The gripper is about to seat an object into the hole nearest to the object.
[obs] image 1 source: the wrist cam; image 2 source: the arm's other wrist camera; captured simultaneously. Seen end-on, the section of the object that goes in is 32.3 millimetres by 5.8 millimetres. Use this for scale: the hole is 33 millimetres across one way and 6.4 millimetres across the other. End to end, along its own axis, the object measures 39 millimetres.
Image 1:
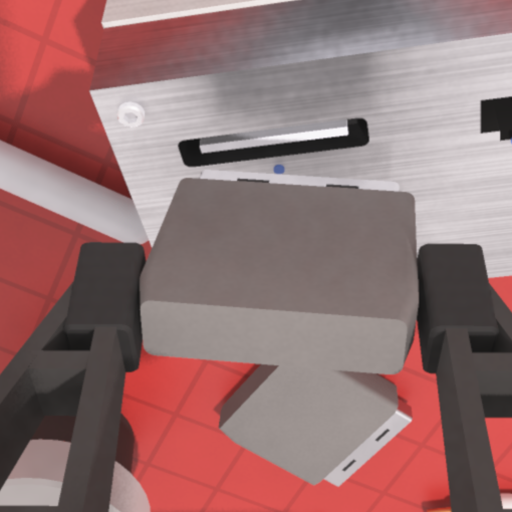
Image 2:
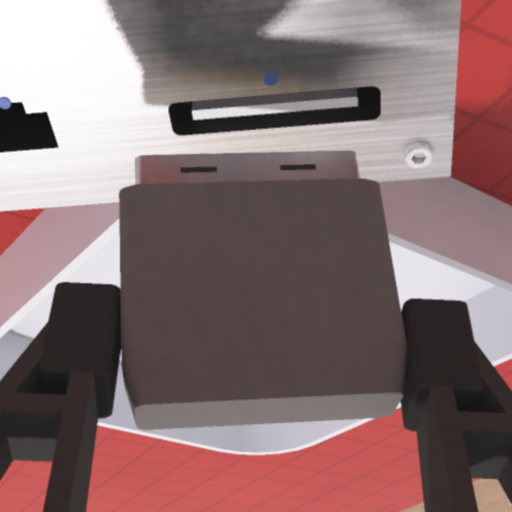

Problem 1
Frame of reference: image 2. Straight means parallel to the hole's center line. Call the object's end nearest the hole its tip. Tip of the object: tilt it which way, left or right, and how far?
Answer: 5° to the right
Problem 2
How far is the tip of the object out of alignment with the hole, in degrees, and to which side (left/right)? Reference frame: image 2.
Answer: 5 degrees, left
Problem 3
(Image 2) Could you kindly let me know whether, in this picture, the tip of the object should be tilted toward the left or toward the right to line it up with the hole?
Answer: The tip should be tilted toward the right.
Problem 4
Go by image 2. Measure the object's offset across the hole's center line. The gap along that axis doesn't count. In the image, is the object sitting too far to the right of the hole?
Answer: No
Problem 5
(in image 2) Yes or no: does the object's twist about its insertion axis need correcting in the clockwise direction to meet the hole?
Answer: No
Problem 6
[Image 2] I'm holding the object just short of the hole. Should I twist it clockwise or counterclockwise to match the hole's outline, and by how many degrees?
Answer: Counterclockwise, 10 degrees.
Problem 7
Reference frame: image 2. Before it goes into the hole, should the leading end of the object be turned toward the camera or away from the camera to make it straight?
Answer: away
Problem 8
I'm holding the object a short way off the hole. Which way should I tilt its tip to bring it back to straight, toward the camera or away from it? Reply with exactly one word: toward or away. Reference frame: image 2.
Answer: away
